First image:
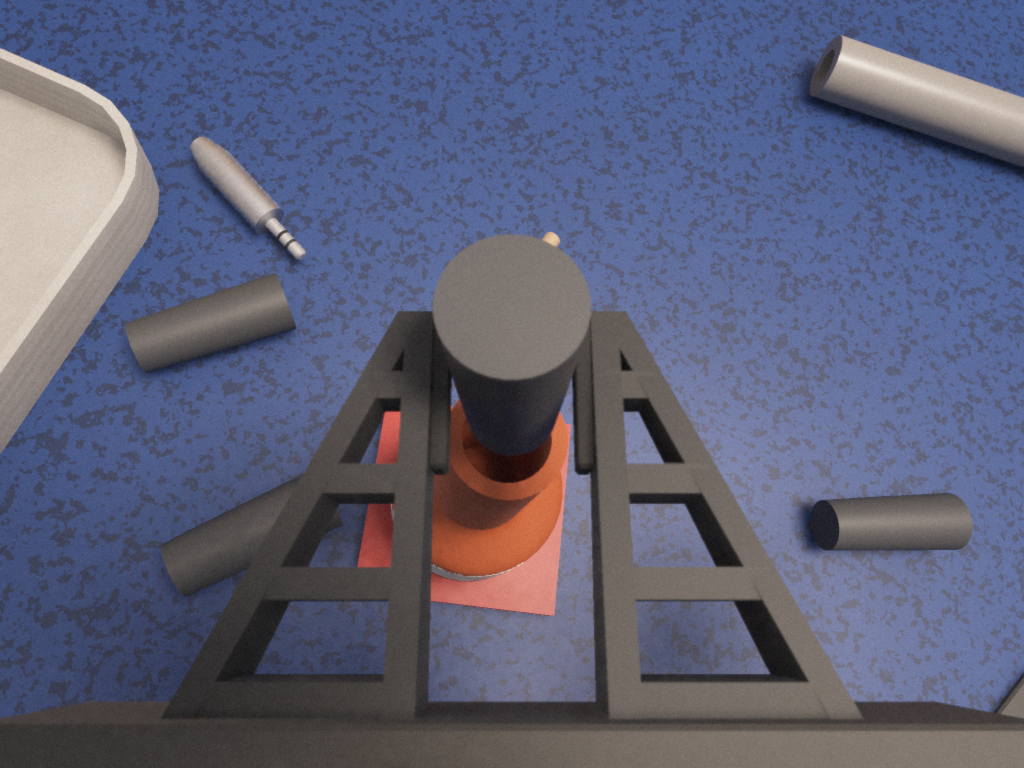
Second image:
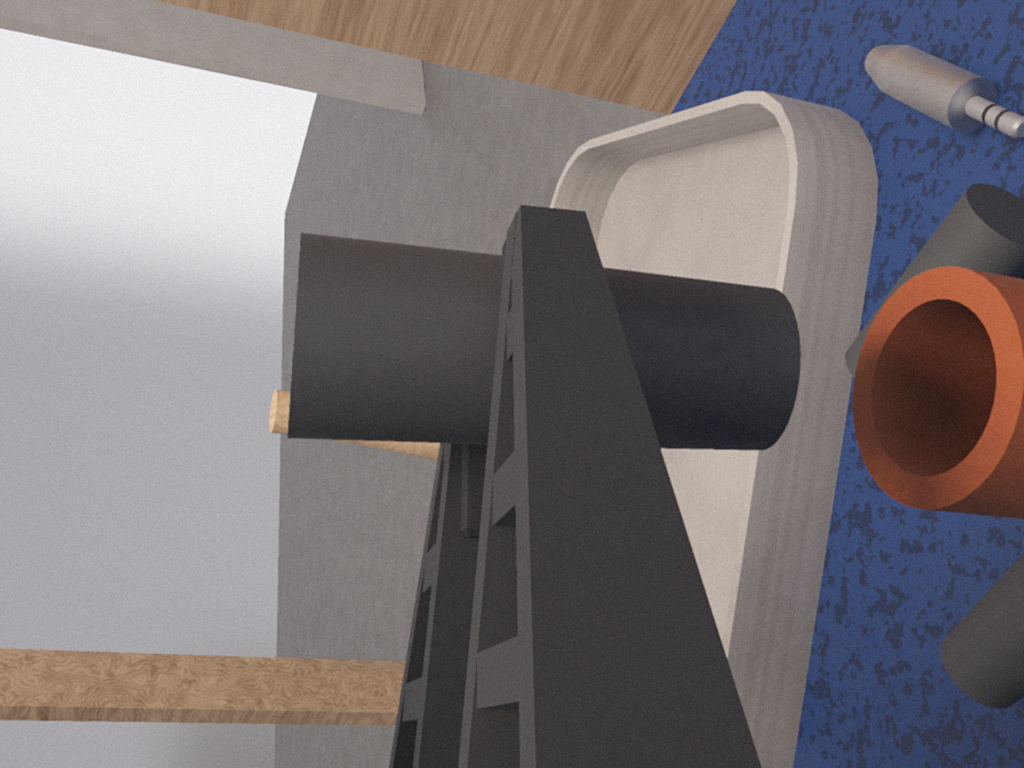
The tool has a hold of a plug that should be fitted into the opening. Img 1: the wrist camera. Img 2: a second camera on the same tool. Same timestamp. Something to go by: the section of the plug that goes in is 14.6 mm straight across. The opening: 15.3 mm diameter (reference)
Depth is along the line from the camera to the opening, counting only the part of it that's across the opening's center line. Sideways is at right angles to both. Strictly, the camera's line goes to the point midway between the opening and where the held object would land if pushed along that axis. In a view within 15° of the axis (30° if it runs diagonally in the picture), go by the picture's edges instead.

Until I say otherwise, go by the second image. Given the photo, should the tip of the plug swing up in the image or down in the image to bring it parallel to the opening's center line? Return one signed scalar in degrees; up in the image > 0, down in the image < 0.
-3.7

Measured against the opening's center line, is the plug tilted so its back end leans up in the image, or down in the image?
down

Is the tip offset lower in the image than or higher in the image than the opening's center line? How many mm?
0.5 mm lower

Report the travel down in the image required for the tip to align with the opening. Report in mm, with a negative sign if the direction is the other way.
-0.5

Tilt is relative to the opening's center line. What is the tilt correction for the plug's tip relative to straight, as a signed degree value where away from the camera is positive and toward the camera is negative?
+7.9°

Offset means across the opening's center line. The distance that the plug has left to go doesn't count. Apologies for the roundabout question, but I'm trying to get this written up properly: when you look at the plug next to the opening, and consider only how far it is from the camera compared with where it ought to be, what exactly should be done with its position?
Move it closer to the camera

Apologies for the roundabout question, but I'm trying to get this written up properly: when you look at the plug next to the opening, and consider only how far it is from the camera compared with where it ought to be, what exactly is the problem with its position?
It's too far from the camera

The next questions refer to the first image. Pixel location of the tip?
(511, 411)

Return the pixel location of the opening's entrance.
(507, 437)

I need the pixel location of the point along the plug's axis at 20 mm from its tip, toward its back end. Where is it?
(511, 365)

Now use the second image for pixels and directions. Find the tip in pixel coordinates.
(763, 369)

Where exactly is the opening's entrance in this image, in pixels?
(929, 387)

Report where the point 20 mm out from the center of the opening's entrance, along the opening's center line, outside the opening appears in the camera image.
(725, 358)

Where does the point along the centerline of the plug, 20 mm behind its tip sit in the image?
(525, 352)

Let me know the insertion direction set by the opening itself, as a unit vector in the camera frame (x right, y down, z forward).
[0.94, 0.12, 0.33]

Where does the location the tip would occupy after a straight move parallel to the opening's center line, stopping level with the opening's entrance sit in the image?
(916, 390)

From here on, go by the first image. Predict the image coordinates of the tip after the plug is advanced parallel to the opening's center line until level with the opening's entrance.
(497, 436)

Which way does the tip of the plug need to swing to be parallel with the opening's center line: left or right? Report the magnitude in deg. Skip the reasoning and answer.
7.4° left

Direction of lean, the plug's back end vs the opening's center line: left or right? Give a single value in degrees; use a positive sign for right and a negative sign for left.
-7.4
